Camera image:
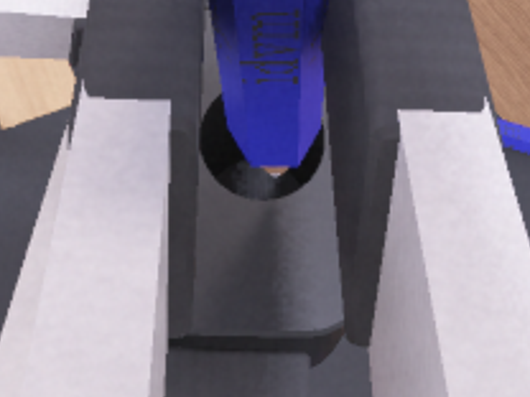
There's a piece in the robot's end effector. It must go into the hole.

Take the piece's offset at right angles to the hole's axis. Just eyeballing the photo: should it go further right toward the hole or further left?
It should go further left.

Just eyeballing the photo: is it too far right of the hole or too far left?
It's too far right.

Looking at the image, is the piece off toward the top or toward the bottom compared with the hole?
It's off toward the bottom of the image.

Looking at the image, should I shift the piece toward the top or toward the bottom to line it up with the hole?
Shift it toward the top of the image.

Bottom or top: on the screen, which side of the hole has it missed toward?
bottom

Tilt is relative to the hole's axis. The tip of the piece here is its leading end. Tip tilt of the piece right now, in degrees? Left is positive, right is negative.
-2.4°

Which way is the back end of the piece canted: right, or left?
It's canted left.

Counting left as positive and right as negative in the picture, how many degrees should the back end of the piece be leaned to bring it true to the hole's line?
-2.4°
